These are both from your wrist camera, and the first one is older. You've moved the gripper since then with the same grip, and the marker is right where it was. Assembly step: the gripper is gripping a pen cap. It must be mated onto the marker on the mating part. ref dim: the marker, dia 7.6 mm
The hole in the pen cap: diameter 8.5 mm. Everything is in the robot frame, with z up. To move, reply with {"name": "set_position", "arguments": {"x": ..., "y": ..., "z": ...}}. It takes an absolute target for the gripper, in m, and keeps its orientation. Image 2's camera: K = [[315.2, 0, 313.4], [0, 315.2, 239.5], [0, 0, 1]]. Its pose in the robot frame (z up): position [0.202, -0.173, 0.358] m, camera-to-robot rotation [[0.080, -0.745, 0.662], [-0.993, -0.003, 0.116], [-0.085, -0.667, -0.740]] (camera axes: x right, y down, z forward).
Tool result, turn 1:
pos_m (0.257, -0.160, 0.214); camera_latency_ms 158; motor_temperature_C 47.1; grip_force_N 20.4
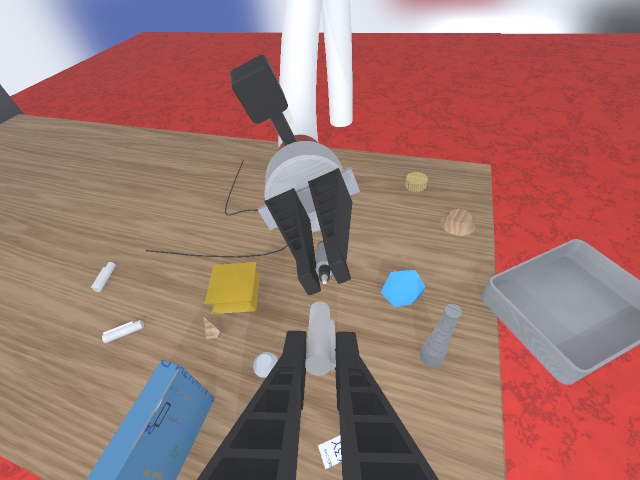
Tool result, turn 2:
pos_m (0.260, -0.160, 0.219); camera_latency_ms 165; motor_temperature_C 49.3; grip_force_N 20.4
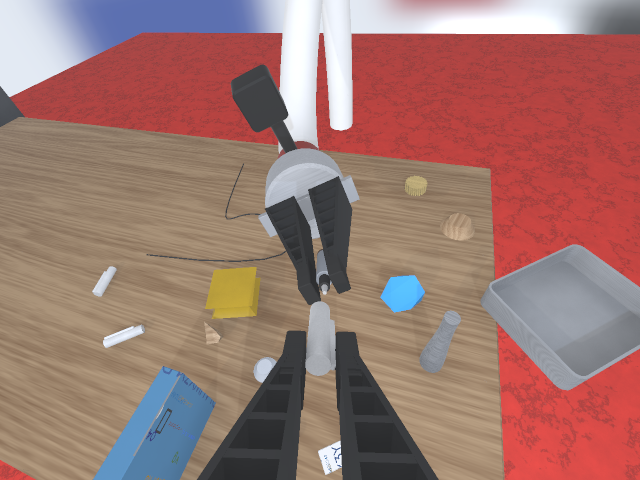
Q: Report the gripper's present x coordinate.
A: 0.260
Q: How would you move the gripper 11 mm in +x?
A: {"name": "set_position", "arguments": {"x": 0.271, "y": -0.160, "z": 0.219}}
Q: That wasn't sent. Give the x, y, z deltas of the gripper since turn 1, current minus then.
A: (0.003, 0.000, 0.005)
